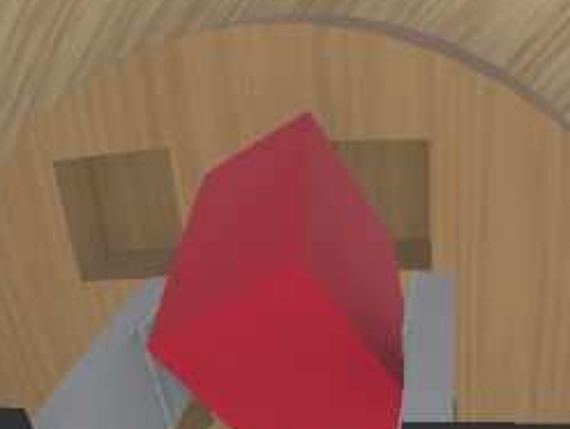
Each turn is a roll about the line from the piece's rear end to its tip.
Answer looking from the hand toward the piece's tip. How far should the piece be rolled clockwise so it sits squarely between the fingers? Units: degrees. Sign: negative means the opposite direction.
25
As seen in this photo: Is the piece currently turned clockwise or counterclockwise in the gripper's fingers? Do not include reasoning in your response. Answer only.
counterclockwise
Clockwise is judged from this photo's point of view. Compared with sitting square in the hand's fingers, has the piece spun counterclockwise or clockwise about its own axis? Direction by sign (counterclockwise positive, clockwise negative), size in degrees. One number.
25
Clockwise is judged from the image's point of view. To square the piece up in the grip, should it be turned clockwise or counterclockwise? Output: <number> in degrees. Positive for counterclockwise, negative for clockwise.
-25
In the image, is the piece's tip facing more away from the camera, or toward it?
away
